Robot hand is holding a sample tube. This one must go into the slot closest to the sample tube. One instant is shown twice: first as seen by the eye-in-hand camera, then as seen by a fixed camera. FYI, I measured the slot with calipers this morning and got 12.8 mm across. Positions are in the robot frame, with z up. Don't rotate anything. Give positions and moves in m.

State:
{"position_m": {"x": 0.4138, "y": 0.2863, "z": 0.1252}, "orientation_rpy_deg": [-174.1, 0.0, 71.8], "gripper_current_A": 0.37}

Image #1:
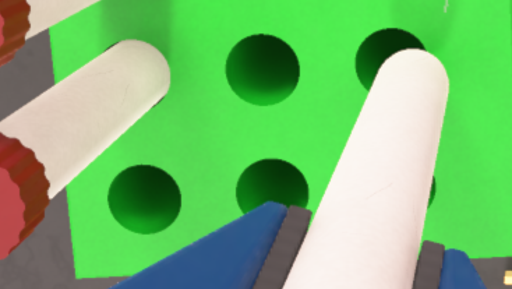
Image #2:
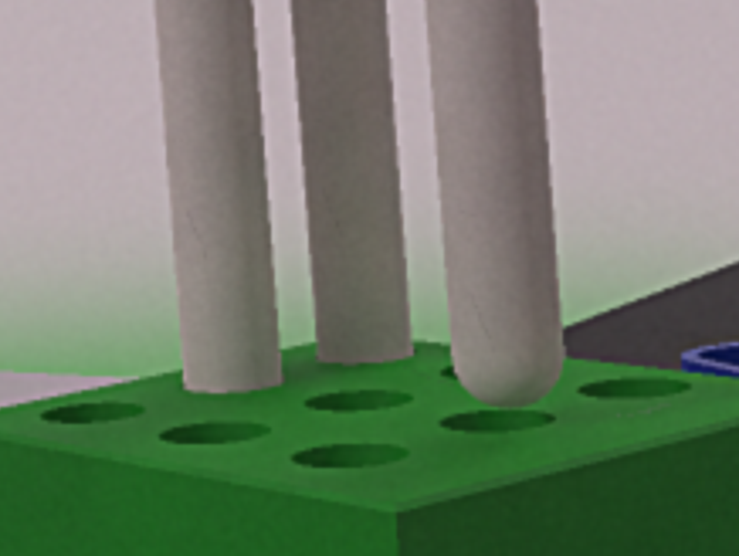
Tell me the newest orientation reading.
[-174.1, 0.0, 71.8]
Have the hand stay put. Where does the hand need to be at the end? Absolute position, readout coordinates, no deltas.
{"x": 0.4138, "y": 0.2863, "z": 0.1252}
